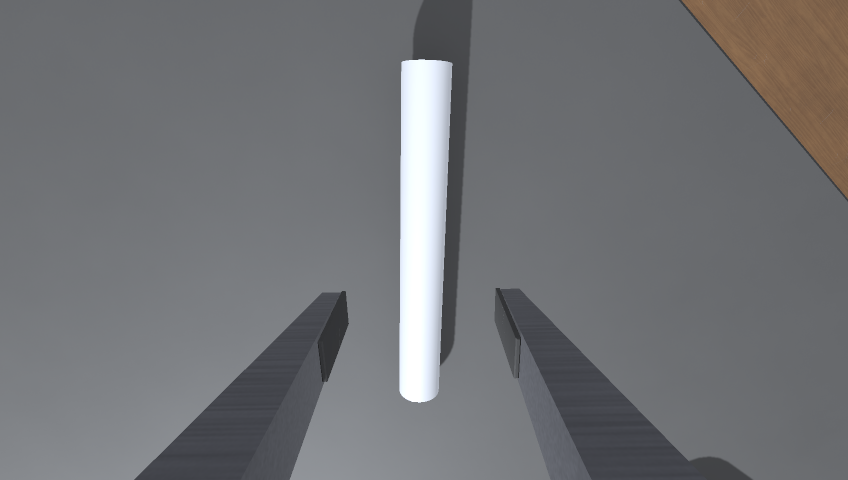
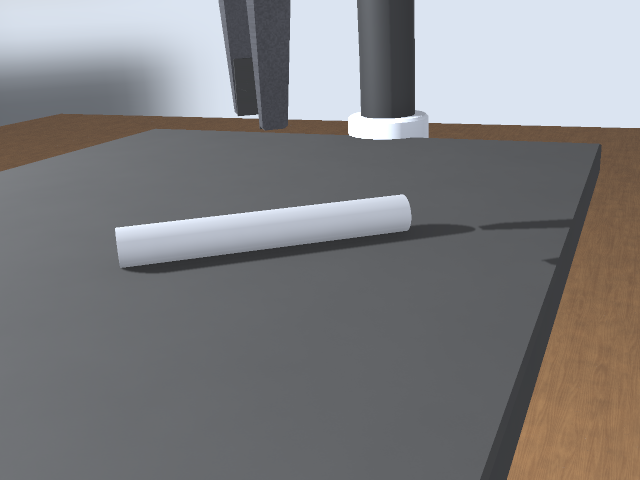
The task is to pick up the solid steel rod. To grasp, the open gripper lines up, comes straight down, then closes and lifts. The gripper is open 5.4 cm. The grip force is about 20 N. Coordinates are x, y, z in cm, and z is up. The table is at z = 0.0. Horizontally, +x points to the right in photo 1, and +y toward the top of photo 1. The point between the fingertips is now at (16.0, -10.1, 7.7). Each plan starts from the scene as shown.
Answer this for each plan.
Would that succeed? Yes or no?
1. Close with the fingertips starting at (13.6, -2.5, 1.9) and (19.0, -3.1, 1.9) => No
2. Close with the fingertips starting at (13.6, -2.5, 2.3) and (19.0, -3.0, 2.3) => No
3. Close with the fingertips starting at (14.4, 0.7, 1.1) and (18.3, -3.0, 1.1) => No
